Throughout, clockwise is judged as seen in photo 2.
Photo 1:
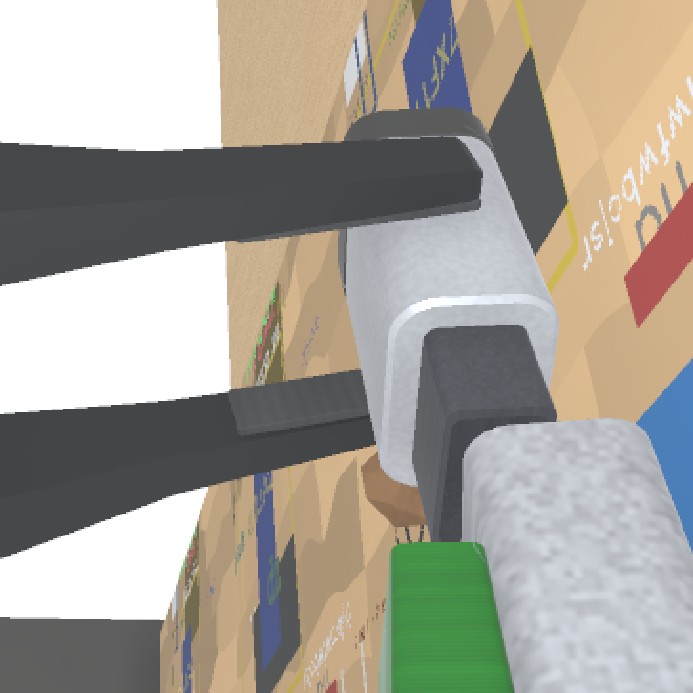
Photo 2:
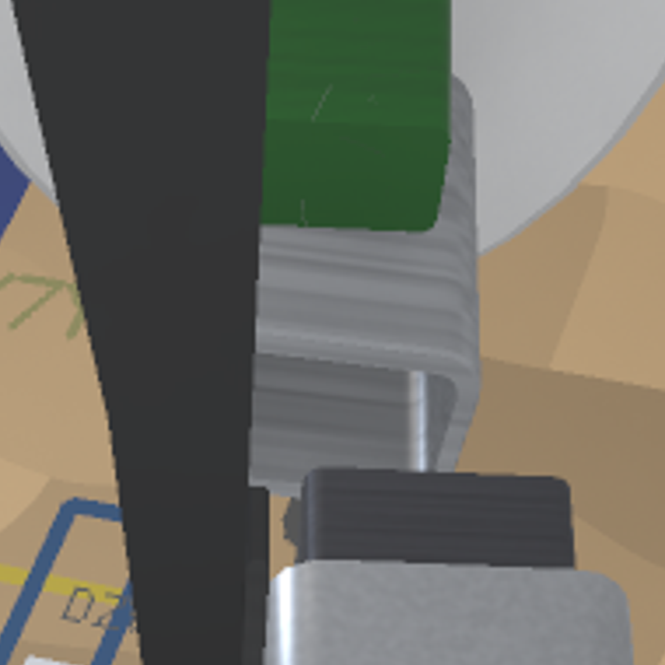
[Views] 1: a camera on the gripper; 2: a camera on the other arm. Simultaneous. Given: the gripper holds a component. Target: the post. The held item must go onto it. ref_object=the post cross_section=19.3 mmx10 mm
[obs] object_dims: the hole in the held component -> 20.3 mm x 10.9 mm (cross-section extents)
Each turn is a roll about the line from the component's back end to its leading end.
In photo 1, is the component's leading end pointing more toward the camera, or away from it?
away
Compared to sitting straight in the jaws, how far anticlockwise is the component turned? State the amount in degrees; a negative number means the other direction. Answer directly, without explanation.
-5
